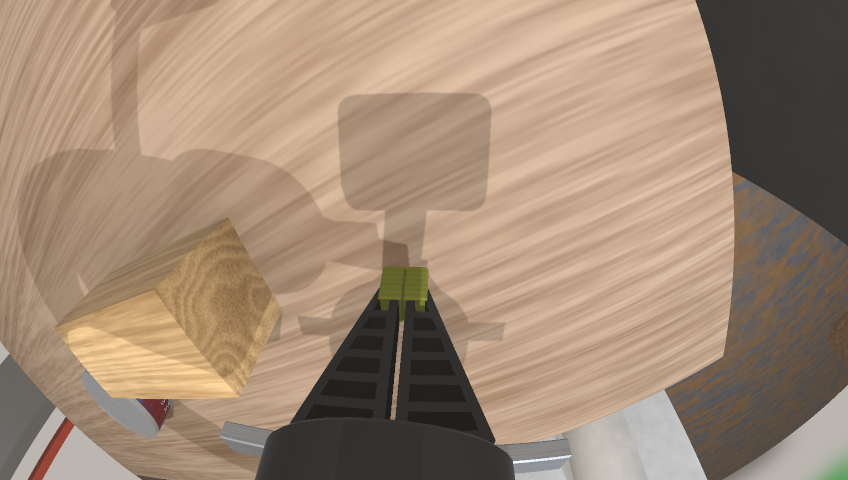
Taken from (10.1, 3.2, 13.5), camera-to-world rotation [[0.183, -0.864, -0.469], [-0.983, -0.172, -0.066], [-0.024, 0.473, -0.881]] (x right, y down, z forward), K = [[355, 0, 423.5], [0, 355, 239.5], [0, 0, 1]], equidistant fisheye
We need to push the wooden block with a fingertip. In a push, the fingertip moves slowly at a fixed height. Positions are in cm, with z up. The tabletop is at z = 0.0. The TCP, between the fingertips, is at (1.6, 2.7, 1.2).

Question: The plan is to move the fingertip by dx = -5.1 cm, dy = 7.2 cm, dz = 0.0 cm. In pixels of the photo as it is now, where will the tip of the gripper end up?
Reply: (256, 331)

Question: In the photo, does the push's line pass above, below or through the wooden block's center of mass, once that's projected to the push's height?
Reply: Below it

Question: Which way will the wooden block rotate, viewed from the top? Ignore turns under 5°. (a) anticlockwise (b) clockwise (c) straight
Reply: b

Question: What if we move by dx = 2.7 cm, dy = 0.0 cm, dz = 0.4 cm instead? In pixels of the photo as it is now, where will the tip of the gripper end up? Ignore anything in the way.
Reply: (416, 226)

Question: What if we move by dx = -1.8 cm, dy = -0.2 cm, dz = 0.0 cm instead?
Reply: (404, 312)
